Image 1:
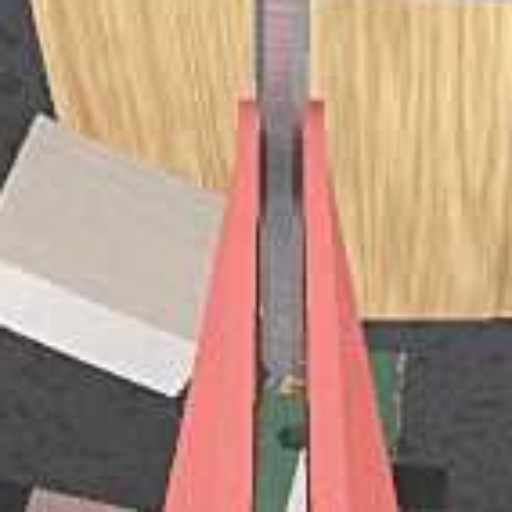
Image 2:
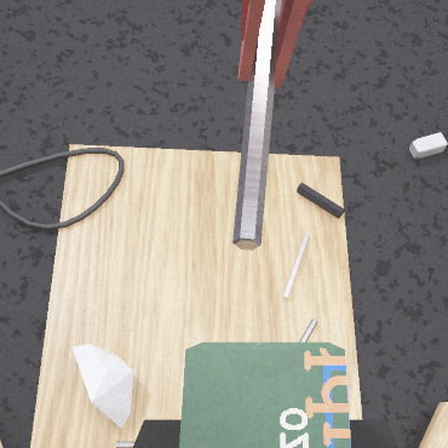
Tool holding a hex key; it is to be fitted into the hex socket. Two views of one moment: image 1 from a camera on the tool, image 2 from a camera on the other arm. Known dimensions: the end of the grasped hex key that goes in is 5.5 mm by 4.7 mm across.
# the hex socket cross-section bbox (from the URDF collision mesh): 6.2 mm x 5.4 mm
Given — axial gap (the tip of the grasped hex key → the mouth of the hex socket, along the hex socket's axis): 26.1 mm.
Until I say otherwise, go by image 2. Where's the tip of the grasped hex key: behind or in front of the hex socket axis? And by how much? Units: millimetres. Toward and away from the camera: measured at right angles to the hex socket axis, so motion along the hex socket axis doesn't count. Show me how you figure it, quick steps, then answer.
Image 2: tip at (246, 245), hex socket at (244, 385)
Image 1: tip at (281, 362), hex socket at (295, 437)
Let g be the gap along the axis, d the offset away from image 2's camera, and s the offset to the right in image 2
s ≈ -0.1 mm
In image 2 it looks 26.8 mm out along the axis: 0.95 g - 0.31 d = 26.8
In image 1 it looks 10.8 mm out along the axis: 0.61 g + 0.78 d - 0.14 s = 10.8
Solving: g = 26.1 mm, d = -6.6 mm
So: In front, 6.6 mm
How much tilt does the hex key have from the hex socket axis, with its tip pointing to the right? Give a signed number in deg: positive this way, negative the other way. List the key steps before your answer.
Tip at (246, 245)
50 mm back along its center line: (266, 23)
If it were straight, that would be at (249, 60)
The difference has a component of 15.8 px to the right
At about 4.55 px/mm, that's 15.8 / 4.55 = 3.5 mm
Its back end leans asin(3.5 / 50) = 4° that way, so its tip points to the left
So: -4
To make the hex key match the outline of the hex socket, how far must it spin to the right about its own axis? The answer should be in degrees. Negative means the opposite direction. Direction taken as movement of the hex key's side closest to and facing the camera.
-4
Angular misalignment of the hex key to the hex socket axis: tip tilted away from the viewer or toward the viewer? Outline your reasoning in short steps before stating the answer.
Tip at (246, 245)
50 mm back along its center line: (266, 23)
If it were straight, that would be at (249, 60)
The difference has a component of 41.6 px toward the viewer
At about 4.54 px/mm, that's 41.6 / 4.54 = 9.2 mm
Its back end leans asin(9.2 / 50) = 11° that way, so its tip points away from the viewer
So: Away
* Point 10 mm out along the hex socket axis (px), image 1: (293, 398)
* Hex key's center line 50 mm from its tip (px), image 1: (281, 122)
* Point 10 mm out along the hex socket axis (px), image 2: (245, 336)
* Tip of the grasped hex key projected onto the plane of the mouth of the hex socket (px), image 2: (244, 373)
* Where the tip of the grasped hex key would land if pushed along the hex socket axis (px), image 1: (288, 469)
